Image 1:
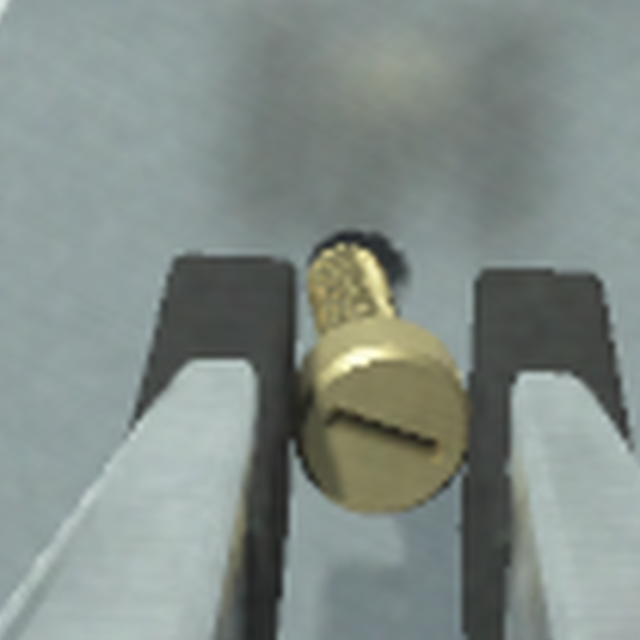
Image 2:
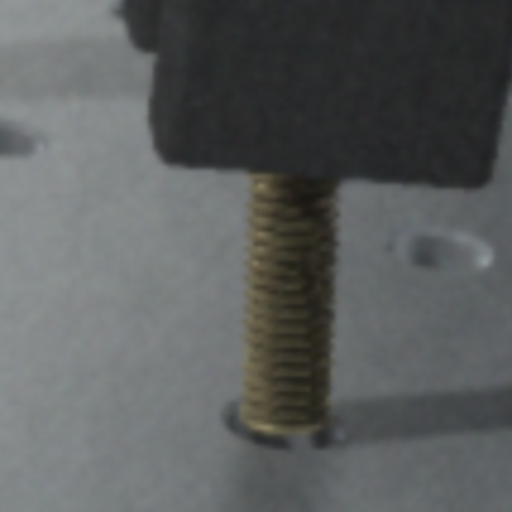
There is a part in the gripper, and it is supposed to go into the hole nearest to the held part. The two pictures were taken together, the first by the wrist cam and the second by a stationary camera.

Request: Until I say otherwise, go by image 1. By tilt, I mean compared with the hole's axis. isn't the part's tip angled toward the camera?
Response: no
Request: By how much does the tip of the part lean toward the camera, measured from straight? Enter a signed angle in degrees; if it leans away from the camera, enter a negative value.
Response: -6°
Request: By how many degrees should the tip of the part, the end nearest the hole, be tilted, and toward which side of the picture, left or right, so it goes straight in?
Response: 7° to the right
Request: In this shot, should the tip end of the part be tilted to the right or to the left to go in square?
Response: It should be tilted to the right.
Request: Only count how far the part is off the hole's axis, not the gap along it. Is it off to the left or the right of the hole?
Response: left
